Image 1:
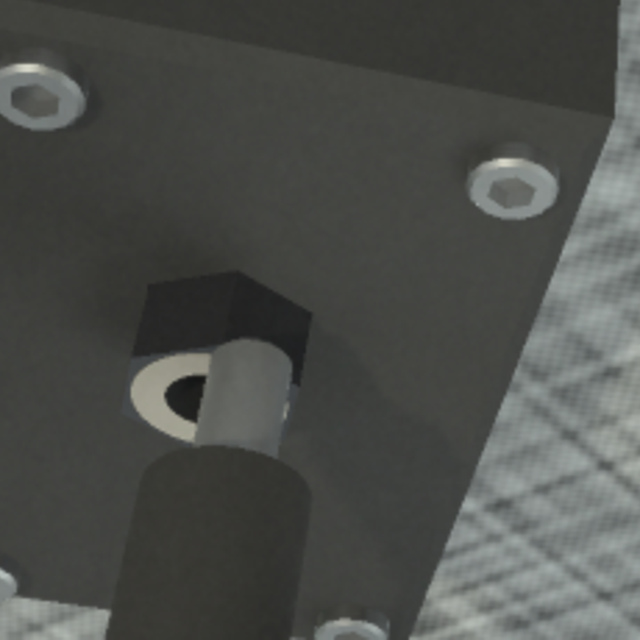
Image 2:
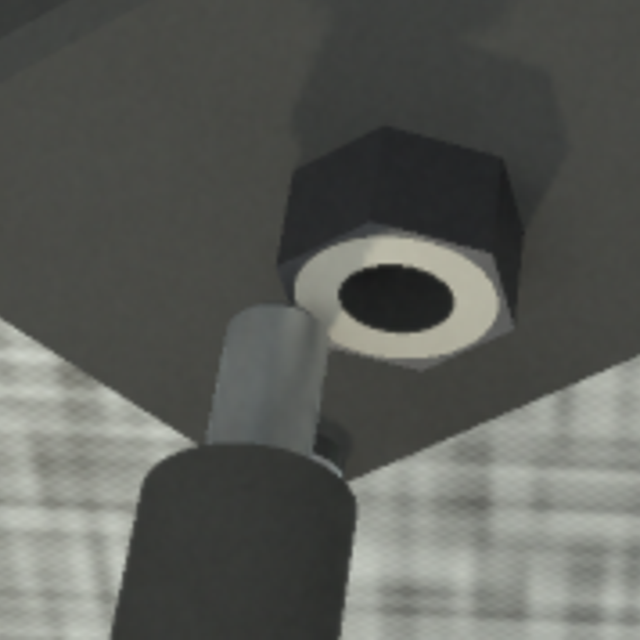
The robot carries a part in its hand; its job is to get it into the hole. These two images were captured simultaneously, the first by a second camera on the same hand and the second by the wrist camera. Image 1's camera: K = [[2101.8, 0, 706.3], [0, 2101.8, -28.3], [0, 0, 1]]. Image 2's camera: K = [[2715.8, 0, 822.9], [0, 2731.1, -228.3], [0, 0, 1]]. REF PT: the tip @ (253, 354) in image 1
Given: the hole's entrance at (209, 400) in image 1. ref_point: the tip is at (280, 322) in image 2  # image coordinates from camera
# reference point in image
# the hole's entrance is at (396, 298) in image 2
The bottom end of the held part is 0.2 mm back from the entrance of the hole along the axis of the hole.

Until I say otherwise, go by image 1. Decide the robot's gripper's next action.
Move the part 2 mm left and 6 mm farther from the camera. Then push it straight in.
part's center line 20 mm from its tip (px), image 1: (202, 621)
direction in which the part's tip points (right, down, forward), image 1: [0.00, -0.69, 0.73]
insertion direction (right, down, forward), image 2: [0.00, -0.69, 0.73]
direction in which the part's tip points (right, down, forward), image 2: [0.00, -0.69, 0.73]
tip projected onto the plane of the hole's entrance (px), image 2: (281, 320)
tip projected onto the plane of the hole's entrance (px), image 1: (253, 352)
